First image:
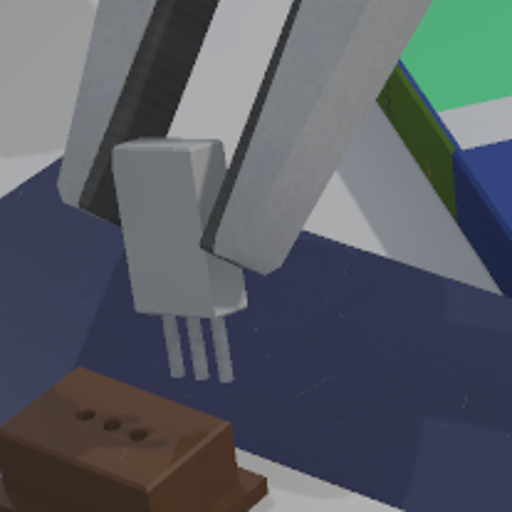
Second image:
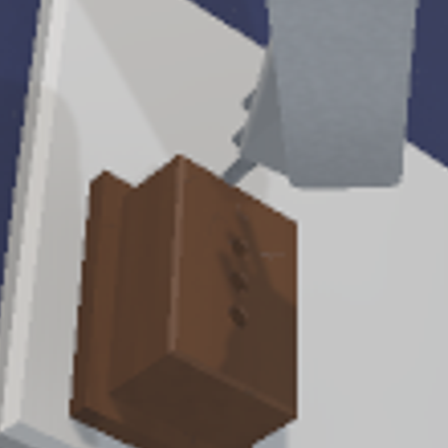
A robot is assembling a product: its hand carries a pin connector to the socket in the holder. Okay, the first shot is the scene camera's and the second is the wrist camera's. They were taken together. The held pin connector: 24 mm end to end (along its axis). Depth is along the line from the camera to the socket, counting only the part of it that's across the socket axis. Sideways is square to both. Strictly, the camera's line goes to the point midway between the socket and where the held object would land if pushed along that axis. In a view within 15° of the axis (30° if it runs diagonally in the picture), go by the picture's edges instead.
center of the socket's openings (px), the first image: x=111, y=424
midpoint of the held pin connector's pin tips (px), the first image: x=202, y=378
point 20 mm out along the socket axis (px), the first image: x=84, y=260
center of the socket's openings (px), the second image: x=240, y=281
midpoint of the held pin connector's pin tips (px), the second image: x=240, y=140
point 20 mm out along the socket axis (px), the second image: x=416, y=161
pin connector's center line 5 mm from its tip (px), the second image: x=267, y=116
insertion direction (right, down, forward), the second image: [-0.70, 0.42, 0.57]
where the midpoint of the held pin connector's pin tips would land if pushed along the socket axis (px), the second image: x=195, y=174
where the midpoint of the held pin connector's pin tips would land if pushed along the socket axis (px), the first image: x=208, y=422

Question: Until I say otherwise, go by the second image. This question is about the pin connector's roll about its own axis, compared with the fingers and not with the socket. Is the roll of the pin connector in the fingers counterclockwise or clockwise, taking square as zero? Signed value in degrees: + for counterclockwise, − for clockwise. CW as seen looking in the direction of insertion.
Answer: -6.0

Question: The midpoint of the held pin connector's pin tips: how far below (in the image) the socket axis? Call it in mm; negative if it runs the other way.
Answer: -9

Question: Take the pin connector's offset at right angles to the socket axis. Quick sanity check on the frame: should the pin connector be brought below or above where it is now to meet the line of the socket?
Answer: Below

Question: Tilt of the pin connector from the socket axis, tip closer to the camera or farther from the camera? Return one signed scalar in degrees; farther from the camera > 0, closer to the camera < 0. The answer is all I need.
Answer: 21.2

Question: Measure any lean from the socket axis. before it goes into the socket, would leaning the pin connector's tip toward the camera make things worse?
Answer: no
